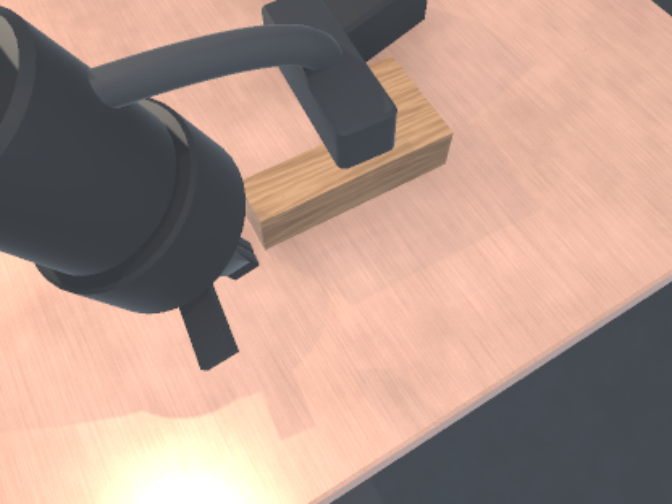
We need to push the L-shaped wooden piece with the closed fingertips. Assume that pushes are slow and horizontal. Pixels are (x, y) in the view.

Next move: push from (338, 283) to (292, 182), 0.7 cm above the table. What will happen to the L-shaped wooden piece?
It slides, and turns clockwise by about 30° (seen from above).

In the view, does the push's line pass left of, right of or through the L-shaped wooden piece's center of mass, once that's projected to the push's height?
Left of it

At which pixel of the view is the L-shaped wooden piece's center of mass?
(356, 155)

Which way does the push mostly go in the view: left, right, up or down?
up
